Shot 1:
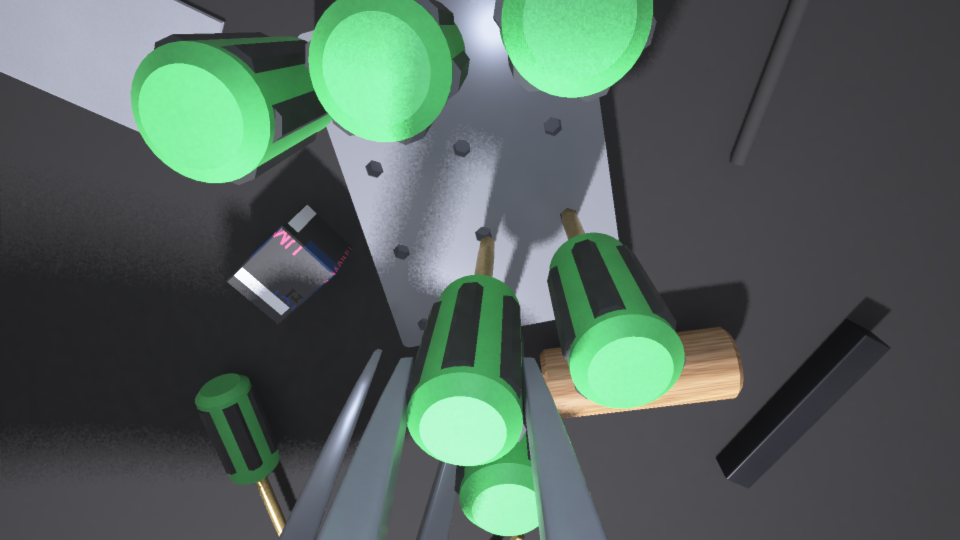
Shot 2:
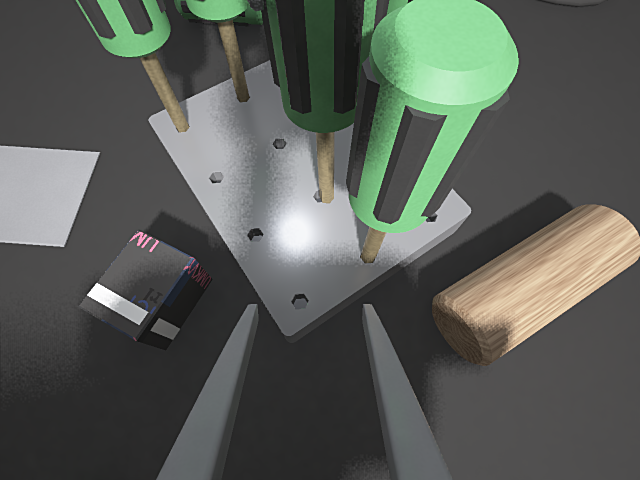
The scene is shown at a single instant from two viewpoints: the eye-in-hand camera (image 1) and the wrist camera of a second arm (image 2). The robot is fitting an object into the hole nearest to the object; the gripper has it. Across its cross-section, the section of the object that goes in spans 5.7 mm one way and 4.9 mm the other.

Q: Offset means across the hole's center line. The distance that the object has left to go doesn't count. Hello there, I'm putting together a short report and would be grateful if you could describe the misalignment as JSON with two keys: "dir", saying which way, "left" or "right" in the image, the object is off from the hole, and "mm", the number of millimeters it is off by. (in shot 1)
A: {"dir": "right", "mm": 1.6}

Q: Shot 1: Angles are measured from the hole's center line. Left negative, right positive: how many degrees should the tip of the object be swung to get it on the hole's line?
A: -2°

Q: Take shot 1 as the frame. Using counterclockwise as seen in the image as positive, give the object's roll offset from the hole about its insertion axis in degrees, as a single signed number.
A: -13

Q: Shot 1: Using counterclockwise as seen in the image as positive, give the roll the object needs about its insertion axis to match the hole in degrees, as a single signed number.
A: 13

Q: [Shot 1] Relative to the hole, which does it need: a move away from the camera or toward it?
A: toward

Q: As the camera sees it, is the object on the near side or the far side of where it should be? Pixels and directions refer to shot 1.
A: the far side

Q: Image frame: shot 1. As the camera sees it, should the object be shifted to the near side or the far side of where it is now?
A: the near side
